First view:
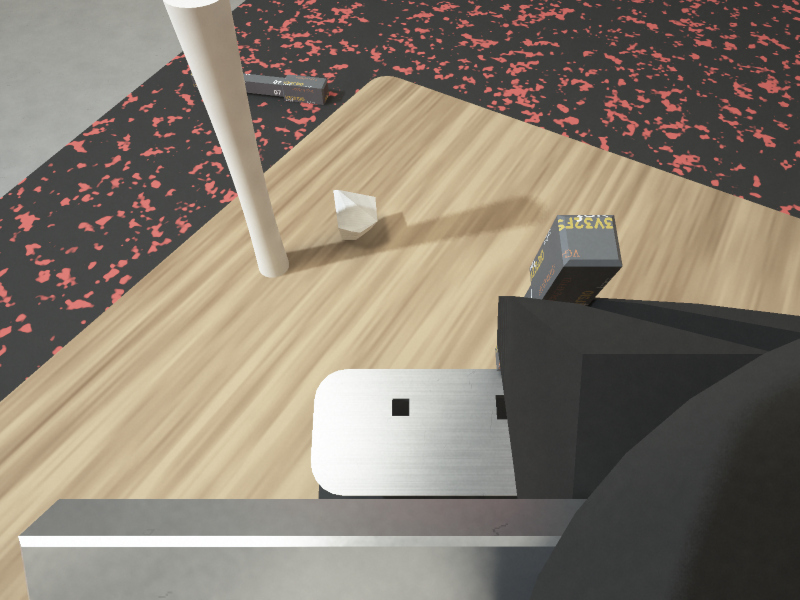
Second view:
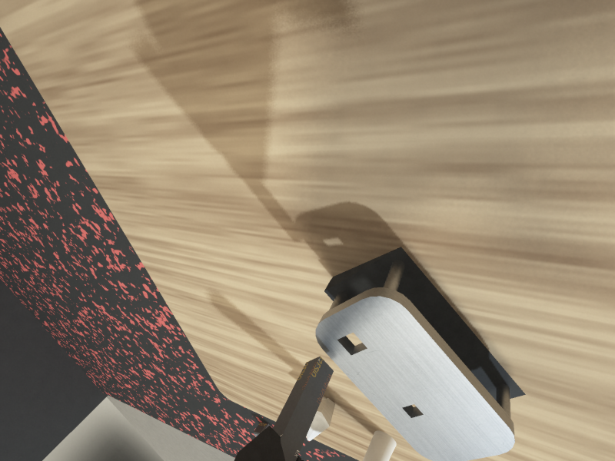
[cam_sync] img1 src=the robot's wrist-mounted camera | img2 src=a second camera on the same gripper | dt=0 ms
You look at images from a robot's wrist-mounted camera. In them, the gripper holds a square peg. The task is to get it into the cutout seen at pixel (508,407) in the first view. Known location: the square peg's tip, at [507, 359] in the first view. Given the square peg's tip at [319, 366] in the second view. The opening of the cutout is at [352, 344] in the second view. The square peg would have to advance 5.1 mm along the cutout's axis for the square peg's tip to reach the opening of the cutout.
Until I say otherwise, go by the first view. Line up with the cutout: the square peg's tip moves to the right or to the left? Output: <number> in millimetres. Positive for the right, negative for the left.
+0.2
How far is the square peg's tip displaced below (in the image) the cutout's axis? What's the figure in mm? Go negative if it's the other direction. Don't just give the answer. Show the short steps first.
Leading end at [507, 359], cutout at [508, 407]
Gap along the axis ≈ 5.1 mm
Pushed straight in, it lands at [504, 363]
Its miss has a component of 43.9 px toward the top of the picture
Scale that way ≈ 2.91 px/mm
Offset = 43.9 / 2.91 = 15.1 mm
So: -15.1
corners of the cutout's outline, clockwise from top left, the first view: [495, 394], [519, 394], [521, 419], [497, 419]
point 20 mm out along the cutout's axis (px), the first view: [520, 394]
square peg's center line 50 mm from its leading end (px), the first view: [544, 306]
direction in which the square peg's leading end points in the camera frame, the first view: [0.00, 0.37, 0.93]
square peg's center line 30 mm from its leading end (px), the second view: [288, 434]
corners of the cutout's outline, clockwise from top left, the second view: [337, 339], [353, 332], [367, 348], [351, 355]
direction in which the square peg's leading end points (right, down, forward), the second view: [0.36, -0.46, 0.81]
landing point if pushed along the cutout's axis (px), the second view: [324, 356]
